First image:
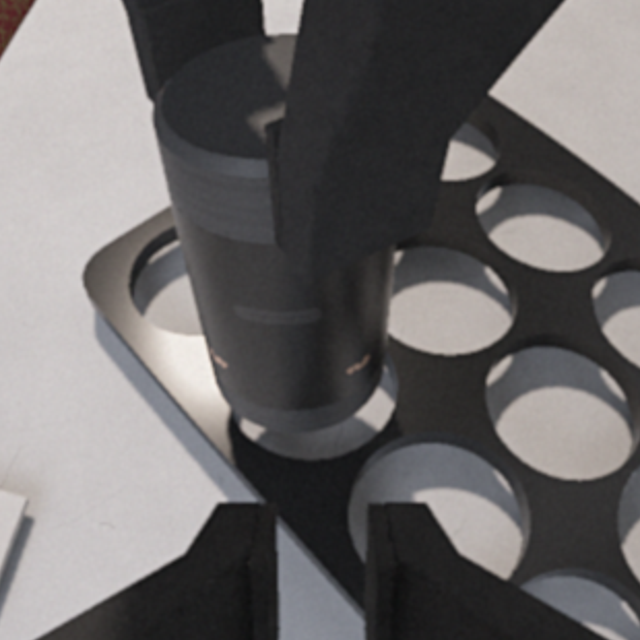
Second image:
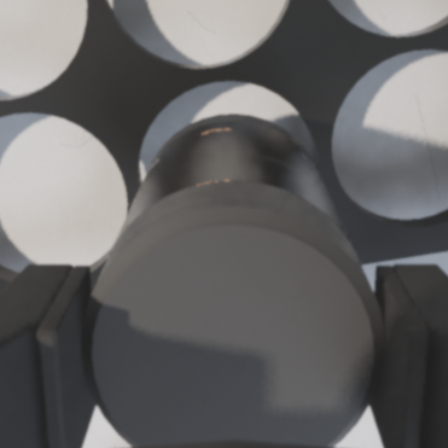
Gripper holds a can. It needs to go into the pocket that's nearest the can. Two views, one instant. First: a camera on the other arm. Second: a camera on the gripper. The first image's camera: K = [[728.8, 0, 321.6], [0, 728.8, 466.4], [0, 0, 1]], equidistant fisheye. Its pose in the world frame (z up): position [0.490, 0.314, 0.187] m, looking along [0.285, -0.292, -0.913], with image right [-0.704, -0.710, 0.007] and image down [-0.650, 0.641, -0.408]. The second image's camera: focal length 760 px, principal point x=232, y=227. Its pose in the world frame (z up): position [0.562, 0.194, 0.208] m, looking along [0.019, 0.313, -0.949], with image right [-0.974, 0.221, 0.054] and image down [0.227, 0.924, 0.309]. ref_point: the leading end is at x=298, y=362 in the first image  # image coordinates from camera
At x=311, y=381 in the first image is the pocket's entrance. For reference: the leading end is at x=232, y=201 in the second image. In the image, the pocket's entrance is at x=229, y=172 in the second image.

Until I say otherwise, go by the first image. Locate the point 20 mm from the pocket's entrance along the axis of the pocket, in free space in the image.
x=311, y=340

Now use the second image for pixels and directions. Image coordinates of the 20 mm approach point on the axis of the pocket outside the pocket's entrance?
x=233, y=193

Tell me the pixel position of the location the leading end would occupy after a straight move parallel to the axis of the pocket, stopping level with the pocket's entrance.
x=230, y=187

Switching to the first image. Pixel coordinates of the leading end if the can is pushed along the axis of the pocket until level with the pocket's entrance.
x=299, y=388

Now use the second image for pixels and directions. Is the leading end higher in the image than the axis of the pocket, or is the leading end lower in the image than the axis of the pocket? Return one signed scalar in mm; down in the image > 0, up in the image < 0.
4.0

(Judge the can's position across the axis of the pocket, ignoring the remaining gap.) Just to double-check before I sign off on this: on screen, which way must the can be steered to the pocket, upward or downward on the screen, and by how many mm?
Upward, 4.0 mm

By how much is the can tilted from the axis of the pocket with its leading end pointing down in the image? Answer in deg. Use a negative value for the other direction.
0.3
